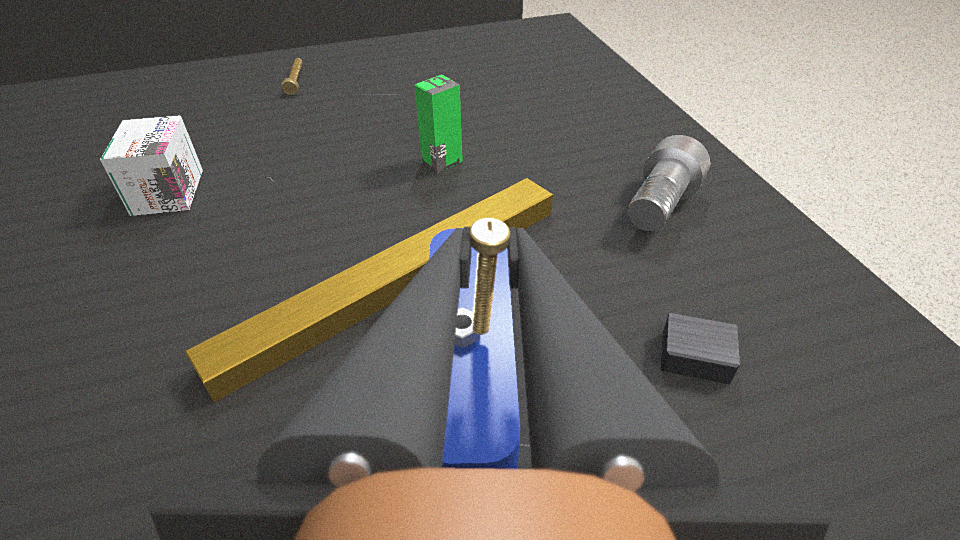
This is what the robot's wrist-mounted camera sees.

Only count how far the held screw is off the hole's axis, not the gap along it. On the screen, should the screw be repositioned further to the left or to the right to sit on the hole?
It should be repositioned further to the left.
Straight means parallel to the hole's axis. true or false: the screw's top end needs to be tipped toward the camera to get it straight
false
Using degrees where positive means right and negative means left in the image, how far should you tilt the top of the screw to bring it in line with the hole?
-4°
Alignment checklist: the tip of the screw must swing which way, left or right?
right
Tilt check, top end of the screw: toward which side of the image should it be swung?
Left
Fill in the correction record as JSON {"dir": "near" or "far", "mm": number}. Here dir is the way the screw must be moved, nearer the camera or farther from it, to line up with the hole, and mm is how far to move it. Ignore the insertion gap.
{"dir": "far", "mm": 3.7}
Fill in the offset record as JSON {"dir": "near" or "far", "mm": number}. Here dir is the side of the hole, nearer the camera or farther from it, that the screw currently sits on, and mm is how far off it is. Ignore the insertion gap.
{"dir": "near", "mm": 3.7}
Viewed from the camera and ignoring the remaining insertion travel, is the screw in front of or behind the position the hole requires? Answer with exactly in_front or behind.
in_front
